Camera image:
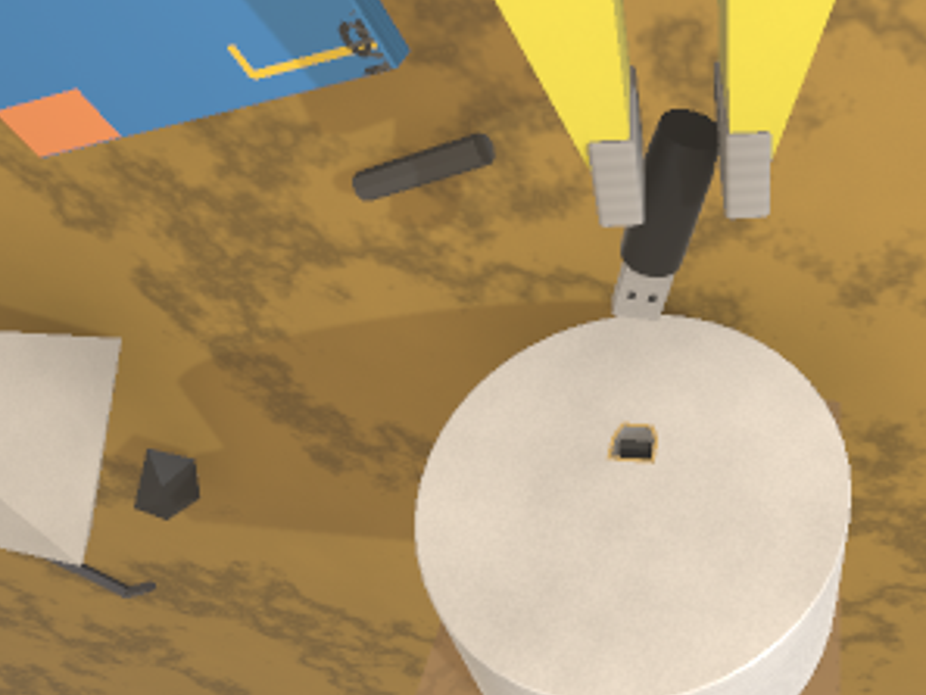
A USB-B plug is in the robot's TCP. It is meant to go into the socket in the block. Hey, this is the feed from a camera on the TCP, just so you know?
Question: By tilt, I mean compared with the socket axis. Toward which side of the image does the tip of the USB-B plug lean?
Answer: Left
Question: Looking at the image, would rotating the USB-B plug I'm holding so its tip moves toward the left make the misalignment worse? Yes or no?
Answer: Yes
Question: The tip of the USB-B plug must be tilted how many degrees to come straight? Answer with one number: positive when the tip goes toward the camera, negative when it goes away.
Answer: +3°
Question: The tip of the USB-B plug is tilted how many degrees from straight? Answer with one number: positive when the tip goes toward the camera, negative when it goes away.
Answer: -3°
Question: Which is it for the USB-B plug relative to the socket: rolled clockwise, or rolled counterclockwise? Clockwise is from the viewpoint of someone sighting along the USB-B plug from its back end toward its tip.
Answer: counterclockwise
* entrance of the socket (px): (634, 442)
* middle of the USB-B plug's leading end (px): (635, 303)
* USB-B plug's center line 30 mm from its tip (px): (677, 172)
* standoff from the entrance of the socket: 41.7 mm
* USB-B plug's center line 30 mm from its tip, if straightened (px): (617, 166)
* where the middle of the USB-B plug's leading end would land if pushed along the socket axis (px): (652, 441)
